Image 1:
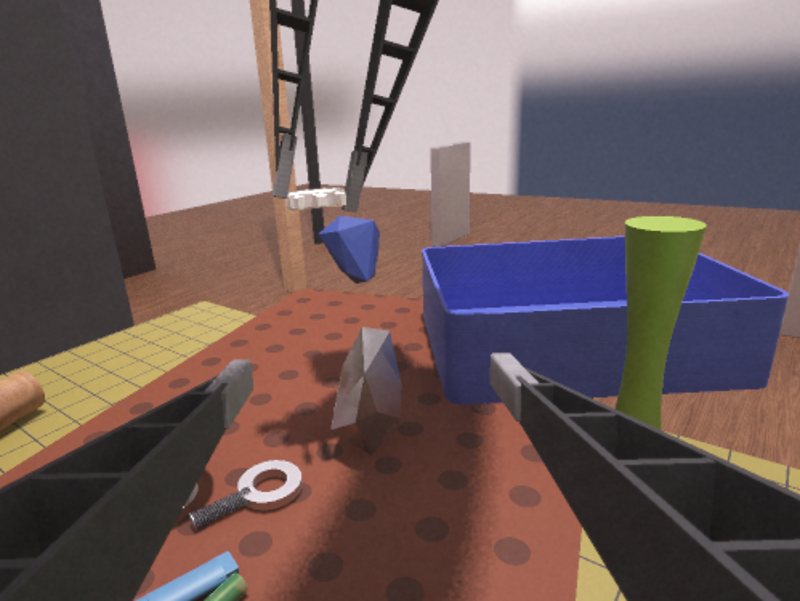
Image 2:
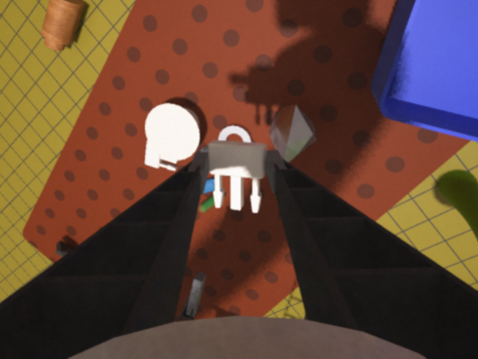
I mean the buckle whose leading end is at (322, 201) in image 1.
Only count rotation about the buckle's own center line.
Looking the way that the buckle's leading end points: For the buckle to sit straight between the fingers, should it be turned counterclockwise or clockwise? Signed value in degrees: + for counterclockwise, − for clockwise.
16

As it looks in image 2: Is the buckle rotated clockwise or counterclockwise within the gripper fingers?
Clockwise

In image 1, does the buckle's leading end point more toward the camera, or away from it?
Toward

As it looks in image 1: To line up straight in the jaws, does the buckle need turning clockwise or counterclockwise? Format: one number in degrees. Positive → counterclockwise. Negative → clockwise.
-16
